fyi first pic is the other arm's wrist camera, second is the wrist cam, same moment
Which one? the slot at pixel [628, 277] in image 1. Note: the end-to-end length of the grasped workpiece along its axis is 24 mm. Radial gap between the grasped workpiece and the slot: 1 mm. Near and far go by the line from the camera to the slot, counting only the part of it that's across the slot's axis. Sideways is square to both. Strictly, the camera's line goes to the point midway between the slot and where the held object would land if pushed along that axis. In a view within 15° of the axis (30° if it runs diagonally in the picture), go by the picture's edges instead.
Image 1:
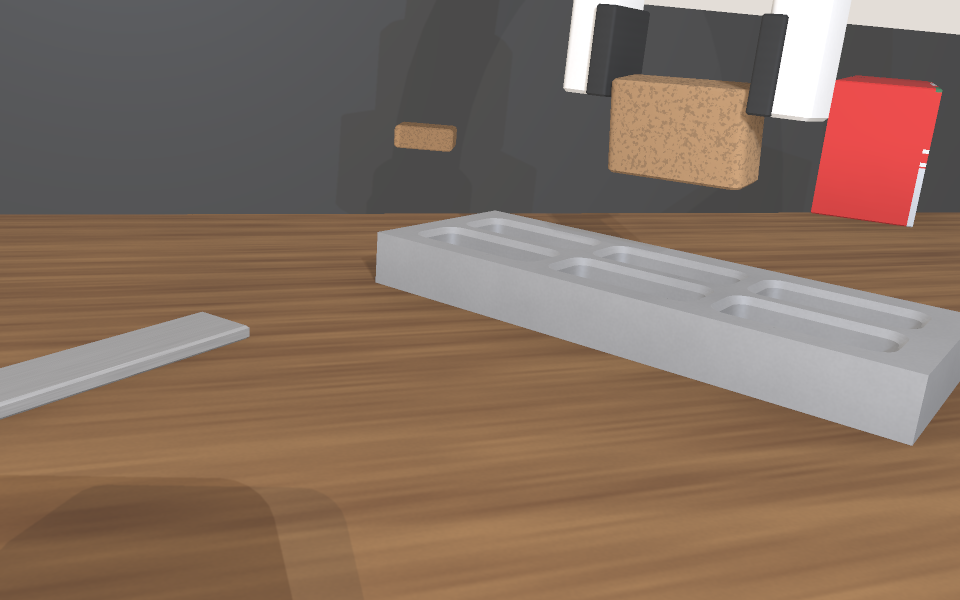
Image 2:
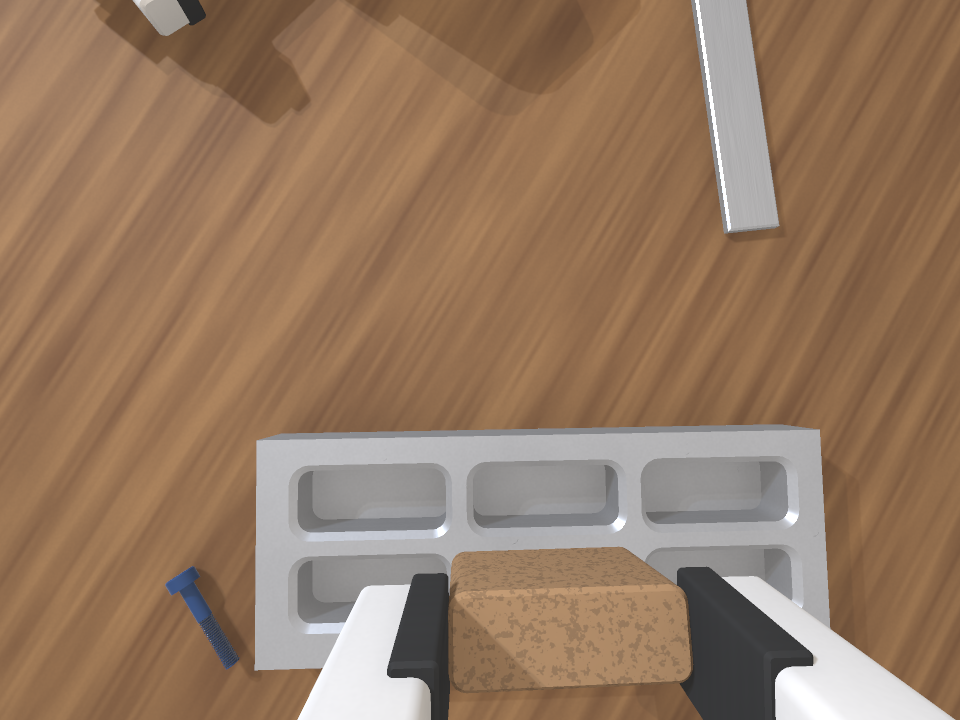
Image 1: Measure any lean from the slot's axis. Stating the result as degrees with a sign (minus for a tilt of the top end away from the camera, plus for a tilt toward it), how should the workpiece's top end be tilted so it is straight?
-5°
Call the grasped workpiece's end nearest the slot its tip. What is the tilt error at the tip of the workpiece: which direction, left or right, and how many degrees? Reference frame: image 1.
Right, 4°
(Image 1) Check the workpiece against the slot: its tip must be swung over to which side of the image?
Left
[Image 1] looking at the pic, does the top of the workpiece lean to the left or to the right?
left
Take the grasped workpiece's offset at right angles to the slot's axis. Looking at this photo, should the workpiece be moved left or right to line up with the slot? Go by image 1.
It should be moved left.
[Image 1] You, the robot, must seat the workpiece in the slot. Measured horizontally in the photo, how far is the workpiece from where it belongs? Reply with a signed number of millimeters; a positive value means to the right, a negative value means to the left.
+10 mm
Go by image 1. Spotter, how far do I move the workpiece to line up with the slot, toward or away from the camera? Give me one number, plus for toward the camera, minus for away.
+7 mm
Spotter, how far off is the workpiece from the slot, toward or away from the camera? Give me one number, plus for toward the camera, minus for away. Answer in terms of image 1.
-7 mm
